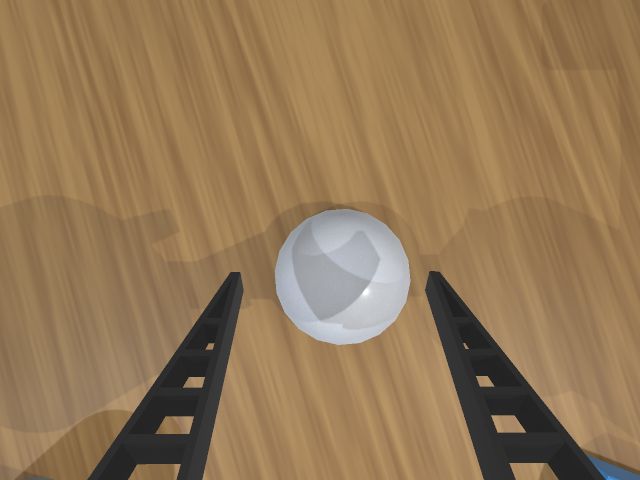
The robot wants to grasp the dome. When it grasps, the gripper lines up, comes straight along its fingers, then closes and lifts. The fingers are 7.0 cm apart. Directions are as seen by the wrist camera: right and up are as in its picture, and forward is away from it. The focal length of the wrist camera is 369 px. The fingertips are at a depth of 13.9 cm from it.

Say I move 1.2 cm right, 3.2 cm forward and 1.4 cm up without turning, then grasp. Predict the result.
It slips out of the fingers as they lift.

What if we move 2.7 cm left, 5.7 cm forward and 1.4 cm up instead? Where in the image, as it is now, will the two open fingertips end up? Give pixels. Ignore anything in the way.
[214, 242] and [345, 242]

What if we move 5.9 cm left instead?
[84, 281] and [270, 280]

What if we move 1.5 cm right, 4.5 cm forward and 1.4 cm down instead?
[291, 299] and [431, 298]

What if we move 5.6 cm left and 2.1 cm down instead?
[94, 337] and [279, 336]

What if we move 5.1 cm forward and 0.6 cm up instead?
[263, 258] and [398, 258]

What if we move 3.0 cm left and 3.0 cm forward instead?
[189, 274] and [342, 273]
